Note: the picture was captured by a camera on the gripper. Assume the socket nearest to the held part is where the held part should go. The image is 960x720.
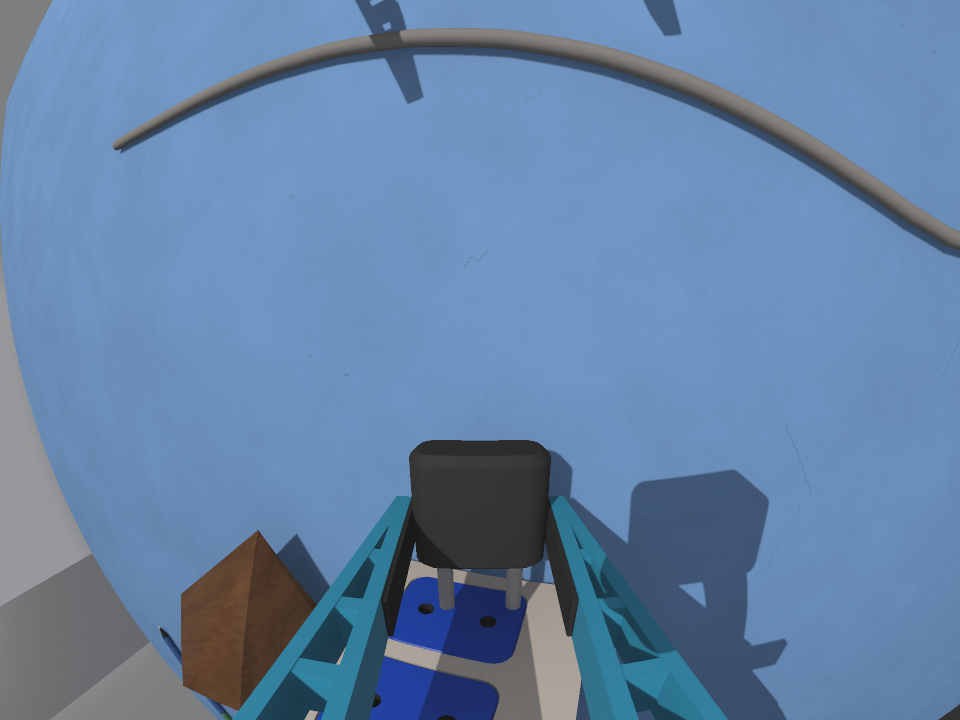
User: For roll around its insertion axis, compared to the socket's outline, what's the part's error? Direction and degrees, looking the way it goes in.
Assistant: Counterclockwise 15°

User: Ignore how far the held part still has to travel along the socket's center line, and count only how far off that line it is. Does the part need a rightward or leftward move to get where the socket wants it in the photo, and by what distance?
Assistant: Leftward, 6.9 mm

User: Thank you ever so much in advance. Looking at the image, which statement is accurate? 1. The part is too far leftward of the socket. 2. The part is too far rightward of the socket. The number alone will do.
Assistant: 2

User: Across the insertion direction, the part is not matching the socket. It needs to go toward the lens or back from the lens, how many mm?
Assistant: Toward the lens, 0.9 mm.

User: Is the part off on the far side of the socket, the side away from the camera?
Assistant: Yes

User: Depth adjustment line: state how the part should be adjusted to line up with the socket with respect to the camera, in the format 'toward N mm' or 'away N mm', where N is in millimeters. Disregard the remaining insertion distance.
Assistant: toward 0.9 mm
